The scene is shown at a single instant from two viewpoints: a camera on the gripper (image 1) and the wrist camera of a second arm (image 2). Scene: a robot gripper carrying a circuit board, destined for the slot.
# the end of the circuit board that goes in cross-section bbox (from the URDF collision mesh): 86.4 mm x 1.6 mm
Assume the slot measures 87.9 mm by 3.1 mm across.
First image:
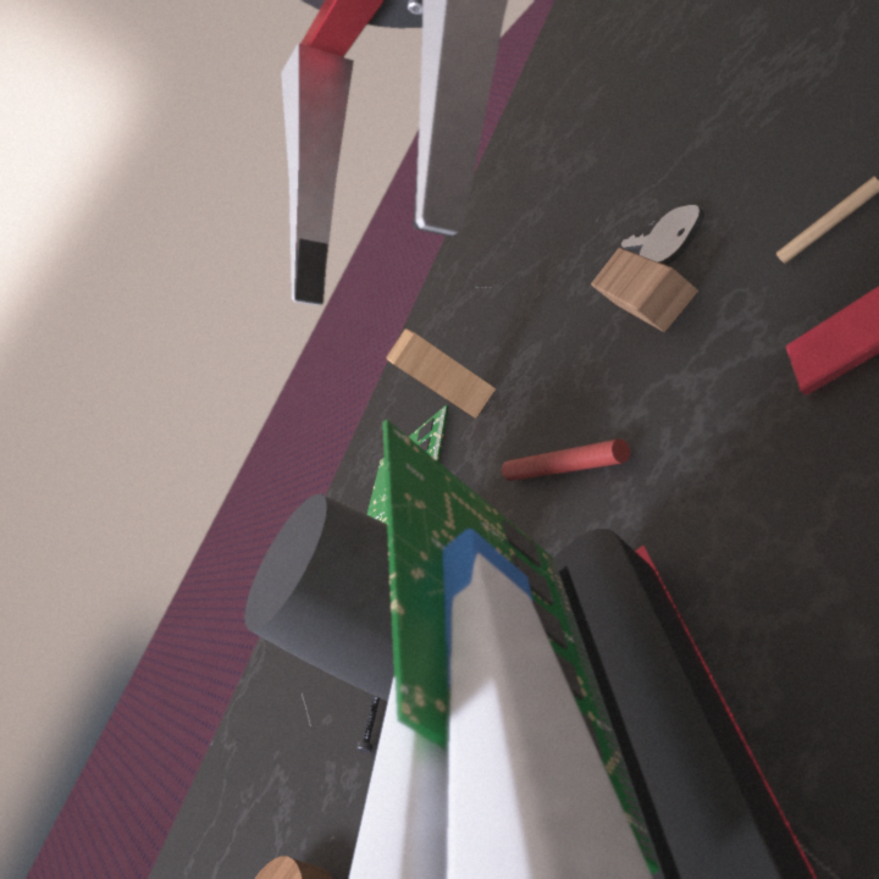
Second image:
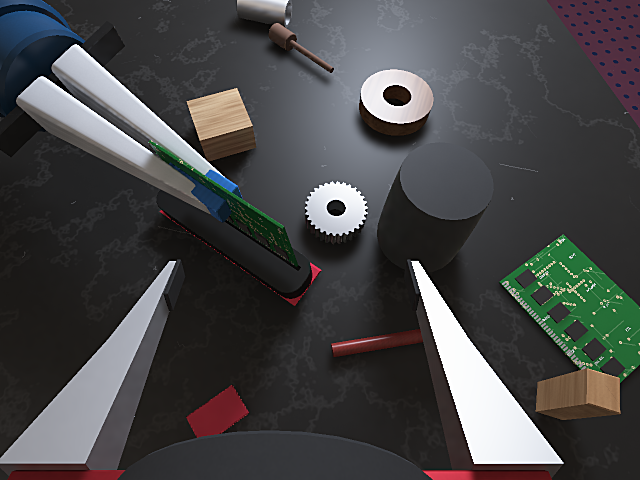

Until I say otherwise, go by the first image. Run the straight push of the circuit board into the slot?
Yes. It's lined up and straight, so slide it straight in.
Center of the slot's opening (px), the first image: (607, 693)
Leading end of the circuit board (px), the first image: (591, 680)
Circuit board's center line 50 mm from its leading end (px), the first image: (439, 566)
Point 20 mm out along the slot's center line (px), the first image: (552, 652)
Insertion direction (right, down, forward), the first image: [0.69, 0.59, 0.42]
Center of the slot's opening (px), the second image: (244, 232)
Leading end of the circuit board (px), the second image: (242, 229)
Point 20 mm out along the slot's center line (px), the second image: (237, 220)
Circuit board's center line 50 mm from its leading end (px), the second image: (220, 194)
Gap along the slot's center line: 6 mm
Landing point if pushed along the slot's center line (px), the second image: (244, 232)
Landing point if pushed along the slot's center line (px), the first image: (607, 692)

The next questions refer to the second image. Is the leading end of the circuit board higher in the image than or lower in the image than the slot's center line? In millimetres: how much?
0 mm
